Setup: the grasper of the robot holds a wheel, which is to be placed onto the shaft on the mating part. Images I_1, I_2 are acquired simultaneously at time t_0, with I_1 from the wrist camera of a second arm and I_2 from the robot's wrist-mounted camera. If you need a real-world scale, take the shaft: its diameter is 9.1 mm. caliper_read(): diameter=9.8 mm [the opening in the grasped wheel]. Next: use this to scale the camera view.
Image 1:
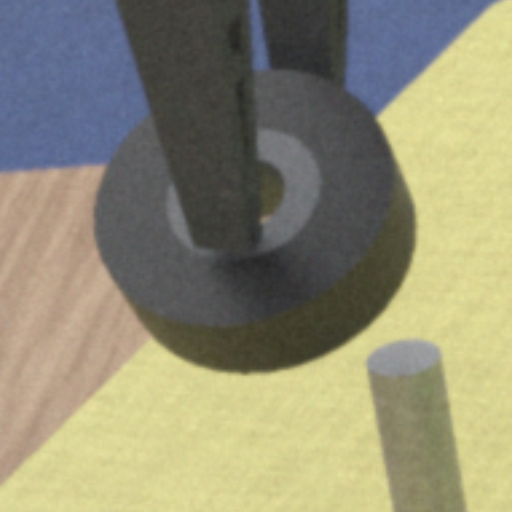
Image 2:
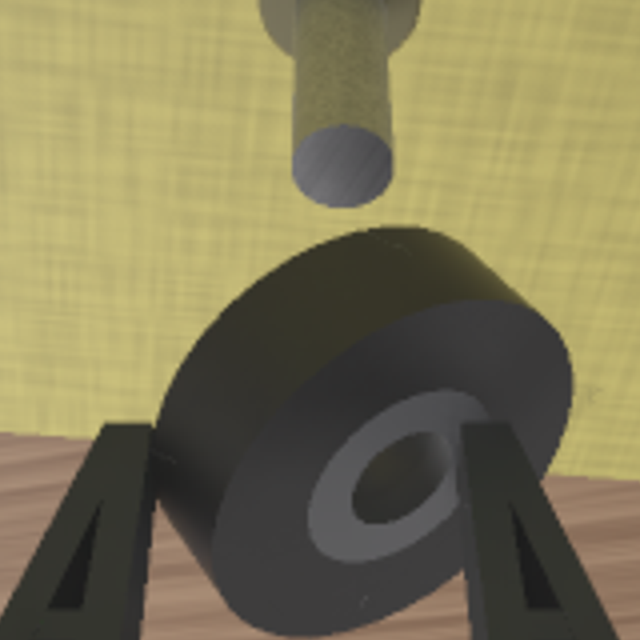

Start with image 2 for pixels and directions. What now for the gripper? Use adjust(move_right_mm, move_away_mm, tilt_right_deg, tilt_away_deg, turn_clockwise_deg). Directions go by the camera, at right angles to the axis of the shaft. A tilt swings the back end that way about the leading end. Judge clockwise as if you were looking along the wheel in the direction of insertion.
adjust(1.5, -14.4, -31, 2, 0)
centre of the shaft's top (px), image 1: (403, 357)
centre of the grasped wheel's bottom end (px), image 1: (273, 249)
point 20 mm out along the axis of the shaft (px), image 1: (377, 207)
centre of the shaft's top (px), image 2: (343, 167)
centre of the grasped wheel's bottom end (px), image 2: (328, 394)
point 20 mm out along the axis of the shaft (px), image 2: (346, 322)
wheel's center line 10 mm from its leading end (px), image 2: (389, 465)
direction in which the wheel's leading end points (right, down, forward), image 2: [-0.51, -0.57, 0.64]
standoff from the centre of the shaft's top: 13.8 mm
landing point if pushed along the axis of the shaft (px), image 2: (327, 291)
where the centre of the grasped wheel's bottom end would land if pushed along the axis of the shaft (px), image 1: (293, 350)
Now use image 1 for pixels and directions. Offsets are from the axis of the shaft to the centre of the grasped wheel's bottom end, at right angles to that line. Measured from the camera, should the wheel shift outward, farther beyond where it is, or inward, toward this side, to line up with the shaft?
Inward
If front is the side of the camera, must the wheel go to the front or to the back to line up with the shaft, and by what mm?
To the front, 6.8 mm.
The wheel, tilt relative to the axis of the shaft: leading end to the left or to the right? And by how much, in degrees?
right, 9°
